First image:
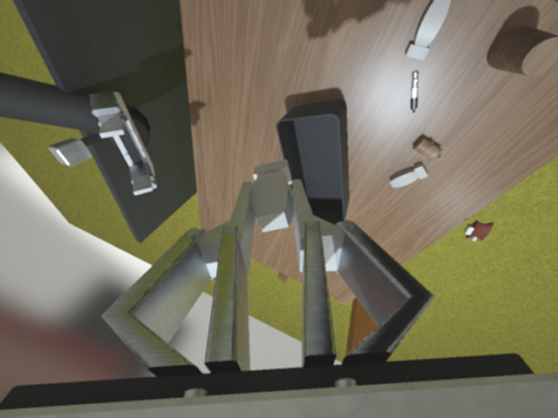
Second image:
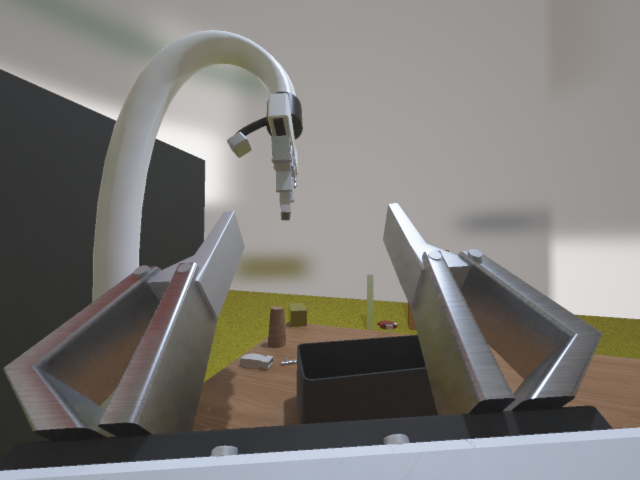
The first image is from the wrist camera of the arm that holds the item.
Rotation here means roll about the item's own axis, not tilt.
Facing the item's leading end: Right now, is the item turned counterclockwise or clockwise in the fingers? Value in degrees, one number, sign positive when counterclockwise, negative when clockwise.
-12
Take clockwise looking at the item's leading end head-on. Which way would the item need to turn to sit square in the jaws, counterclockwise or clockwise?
counterclockwise
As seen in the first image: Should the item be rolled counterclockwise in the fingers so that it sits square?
no
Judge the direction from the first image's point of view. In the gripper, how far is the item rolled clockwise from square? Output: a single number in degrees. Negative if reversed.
-12
